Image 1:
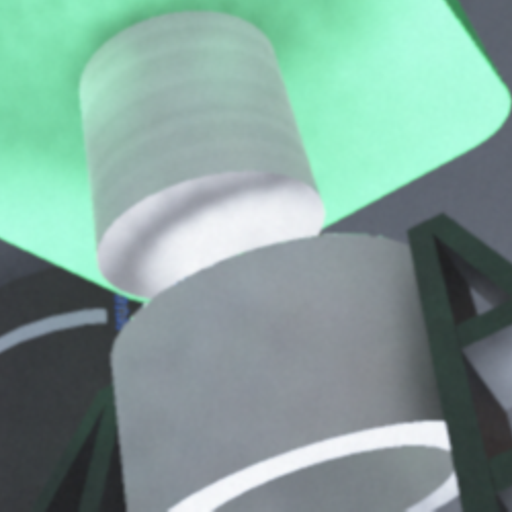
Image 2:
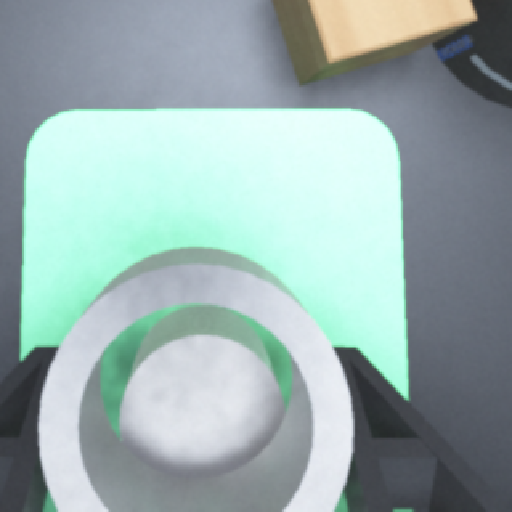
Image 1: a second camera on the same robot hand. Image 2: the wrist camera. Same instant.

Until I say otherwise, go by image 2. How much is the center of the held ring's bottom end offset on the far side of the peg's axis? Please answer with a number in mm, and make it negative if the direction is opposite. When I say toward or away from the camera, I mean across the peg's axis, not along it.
-8.1

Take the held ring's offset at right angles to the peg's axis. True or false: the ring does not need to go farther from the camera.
False

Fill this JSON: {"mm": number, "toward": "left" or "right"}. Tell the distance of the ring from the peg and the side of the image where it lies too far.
{"mm": 0.9, "toward": "left"}

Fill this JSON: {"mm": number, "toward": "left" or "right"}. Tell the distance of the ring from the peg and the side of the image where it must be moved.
{"mm": 0.9, "toward": "right"}
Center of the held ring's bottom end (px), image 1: (277, 324)
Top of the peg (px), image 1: (213, 240)
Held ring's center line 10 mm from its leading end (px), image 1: (303, 427)
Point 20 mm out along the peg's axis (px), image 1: (257, 451)
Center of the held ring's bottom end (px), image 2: (196, 376)
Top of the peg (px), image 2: (203, 422)
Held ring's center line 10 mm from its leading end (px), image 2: (196, 403)
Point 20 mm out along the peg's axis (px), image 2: (204, 490)
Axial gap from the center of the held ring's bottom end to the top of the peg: 7.0 mm
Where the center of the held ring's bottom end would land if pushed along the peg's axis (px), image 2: (196, 361)
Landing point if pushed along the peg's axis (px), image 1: (261, 261)

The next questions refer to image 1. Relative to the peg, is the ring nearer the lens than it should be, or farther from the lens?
Farther
